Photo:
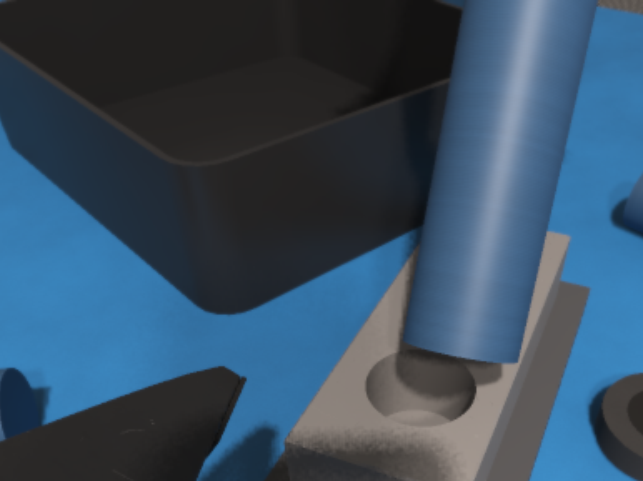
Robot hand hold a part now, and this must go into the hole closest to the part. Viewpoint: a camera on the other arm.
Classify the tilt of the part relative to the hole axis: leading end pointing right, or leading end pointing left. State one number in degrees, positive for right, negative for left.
-6
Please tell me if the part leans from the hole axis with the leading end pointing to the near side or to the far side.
near side
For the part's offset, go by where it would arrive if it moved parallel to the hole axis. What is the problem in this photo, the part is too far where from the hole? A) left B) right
B
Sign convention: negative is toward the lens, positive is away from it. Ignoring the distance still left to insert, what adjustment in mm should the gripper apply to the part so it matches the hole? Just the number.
2.5
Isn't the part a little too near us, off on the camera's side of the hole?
Yes
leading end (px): [460, 350]
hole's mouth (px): [420, 385]
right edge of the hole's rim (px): [476, 390]
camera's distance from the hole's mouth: 16.0 cm
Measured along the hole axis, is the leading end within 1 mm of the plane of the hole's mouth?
no
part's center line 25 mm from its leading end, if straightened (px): [471, 253]
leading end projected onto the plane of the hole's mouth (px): [454, 396]
